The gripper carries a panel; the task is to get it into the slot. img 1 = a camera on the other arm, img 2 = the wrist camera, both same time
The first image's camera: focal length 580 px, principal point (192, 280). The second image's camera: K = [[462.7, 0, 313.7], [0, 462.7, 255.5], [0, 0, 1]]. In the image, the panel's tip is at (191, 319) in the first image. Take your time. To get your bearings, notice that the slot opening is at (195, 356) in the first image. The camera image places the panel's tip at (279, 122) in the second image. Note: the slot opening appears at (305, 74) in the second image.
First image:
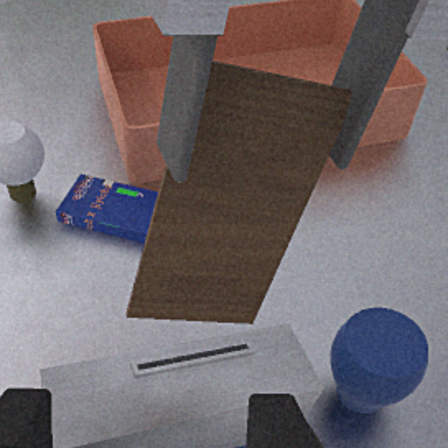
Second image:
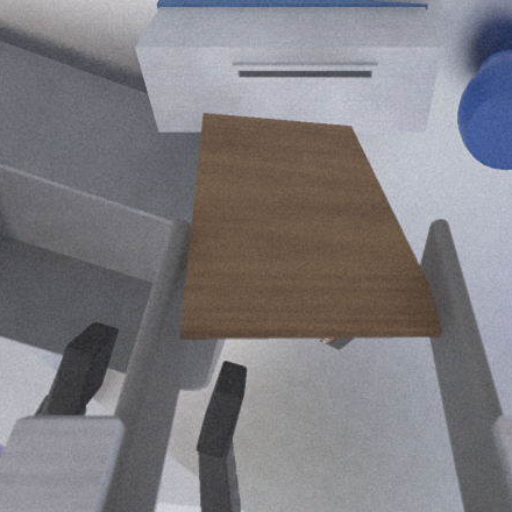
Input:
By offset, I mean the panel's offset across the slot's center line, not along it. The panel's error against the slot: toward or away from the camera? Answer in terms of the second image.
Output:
Away
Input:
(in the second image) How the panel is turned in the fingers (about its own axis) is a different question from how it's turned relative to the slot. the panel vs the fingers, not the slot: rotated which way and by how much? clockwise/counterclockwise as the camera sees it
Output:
clockwise, 9°
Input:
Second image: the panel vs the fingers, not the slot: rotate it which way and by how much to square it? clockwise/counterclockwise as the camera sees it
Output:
counterclockwise, 9°
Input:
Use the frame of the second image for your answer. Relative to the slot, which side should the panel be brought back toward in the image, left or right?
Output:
Right
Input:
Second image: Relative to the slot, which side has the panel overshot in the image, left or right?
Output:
Left
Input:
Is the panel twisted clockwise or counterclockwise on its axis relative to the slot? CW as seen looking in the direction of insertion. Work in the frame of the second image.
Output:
clockwise
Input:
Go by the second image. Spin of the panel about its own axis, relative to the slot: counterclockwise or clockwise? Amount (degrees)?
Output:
clockwise, 9°
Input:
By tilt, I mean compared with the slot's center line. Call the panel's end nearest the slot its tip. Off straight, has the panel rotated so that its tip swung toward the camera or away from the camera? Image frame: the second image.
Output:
Away from the camera
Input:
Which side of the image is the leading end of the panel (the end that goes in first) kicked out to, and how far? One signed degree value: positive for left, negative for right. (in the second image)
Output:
7°
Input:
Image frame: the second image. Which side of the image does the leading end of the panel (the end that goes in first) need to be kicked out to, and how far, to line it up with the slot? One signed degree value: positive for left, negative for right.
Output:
-7°
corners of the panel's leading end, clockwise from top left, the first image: (125, 313), (250, 320), (252, 324), (126, 318)
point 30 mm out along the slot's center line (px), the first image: (210, 310)
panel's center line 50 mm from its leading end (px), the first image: (232, 205)
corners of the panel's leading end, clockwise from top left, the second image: (203, 112), (351, 125), (349, 132), (203, 119)
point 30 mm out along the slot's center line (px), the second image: (304, 117)
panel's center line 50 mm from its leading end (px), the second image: (296, 205)
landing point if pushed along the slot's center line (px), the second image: (283, 79)
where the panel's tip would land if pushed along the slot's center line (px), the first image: (178, 363)
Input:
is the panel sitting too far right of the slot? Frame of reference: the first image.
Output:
no
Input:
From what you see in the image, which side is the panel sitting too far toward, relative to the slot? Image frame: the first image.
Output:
The left
